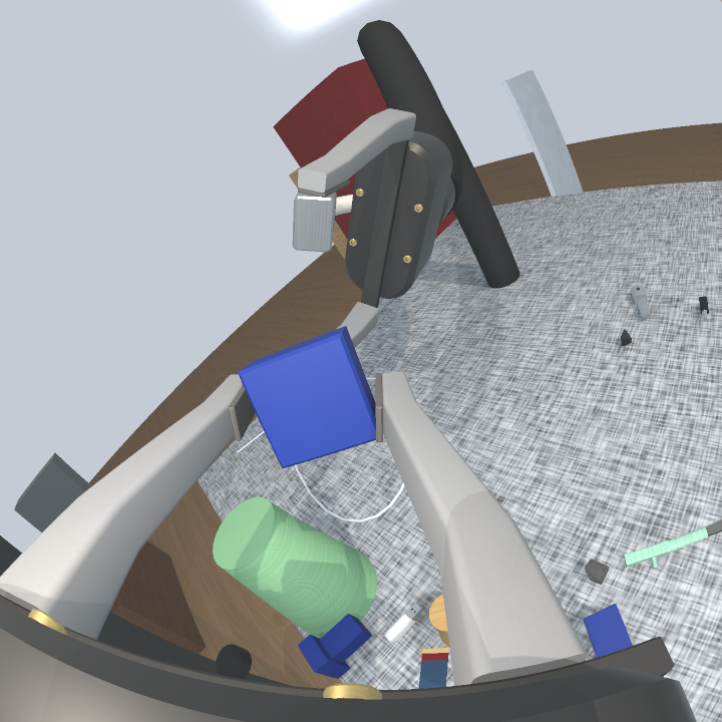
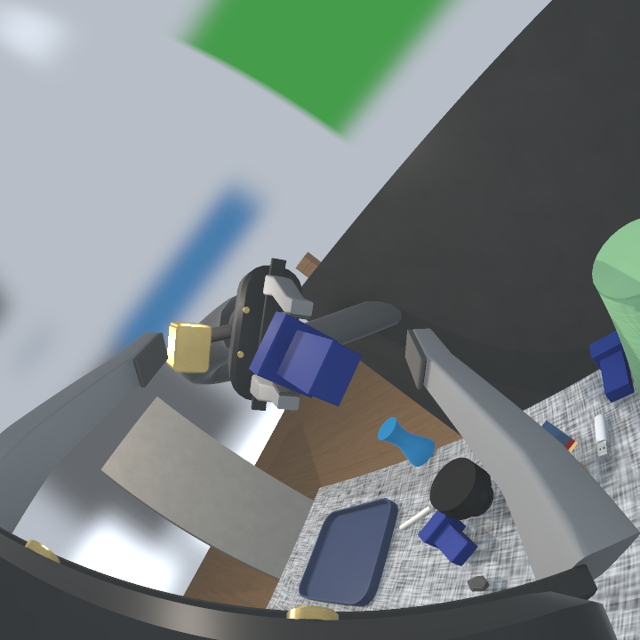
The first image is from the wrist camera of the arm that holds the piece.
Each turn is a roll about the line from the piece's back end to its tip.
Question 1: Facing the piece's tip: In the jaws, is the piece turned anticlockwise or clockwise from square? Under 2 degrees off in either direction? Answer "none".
clockwise
